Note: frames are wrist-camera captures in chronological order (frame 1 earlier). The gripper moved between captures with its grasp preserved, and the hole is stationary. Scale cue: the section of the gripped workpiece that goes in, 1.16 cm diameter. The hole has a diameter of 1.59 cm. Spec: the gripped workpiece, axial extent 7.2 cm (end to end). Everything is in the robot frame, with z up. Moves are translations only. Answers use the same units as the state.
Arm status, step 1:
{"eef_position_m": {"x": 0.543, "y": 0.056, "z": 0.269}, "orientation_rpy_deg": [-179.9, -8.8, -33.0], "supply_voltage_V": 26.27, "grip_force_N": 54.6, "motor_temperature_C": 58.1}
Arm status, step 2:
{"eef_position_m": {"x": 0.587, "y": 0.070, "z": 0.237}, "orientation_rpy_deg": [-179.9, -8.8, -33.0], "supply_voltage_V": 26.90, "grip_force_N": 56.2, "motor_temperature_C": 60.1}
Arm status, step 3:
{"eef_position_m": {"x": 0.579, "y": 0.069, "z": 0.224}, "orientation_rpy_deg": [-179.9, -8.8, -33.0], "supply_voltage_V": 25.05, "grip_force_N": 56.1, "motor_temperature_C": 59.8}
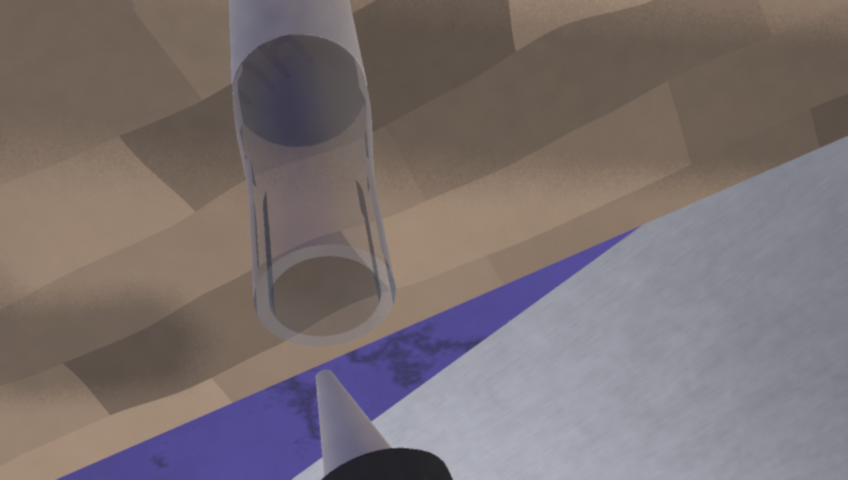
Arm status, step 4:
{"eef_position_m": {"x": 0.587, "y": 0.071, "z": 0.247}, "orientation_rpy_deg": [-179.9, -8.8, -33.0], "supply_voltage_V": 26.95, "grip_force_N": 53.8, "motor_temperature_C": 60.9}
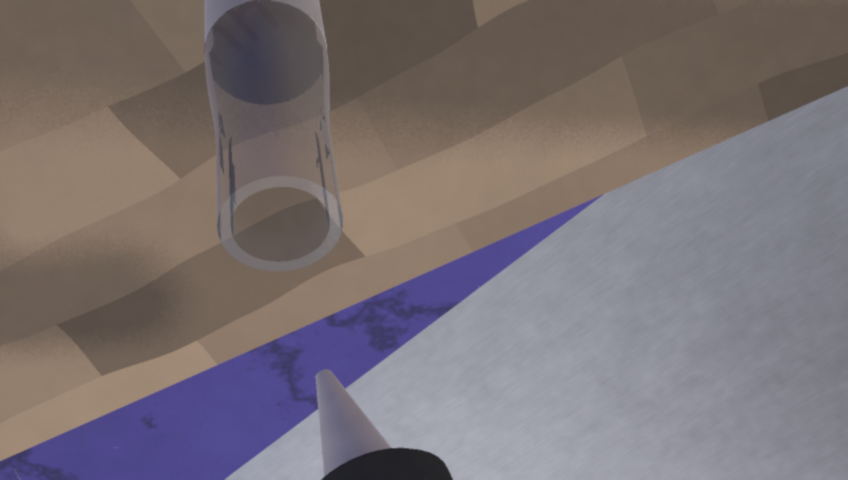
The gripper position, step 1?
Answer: {"x": 0.543, "y": 0.056, "z": 0.269}
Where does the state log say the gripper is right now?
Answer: {"x": 0.587, "y": 0.071, "z": 0.247}
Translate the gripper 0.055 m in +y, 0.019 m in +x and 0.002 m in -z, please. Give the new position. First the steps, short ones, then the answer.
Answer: Now at {"x": 0.587, "y": 0.071, "z": 0.247}
Move by {"x": 0.019, "y": 0.055, "z": -0.002}
x: 0.587 + 0.019 = 0.606
y: 0.071 + 0.055 = 0.126
z: 0.247 - 0.002 = 0.245
So: {"x": 0.606, "y": 0.126, "z": 0.245}
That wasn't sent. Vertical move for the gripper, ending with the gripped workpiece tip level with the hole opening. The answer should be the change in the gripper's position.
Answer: {"x": 0.000, "y": 0.000, "z": -0.034}
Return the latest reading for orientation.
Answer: [-179.9, -8.8, -33.0]
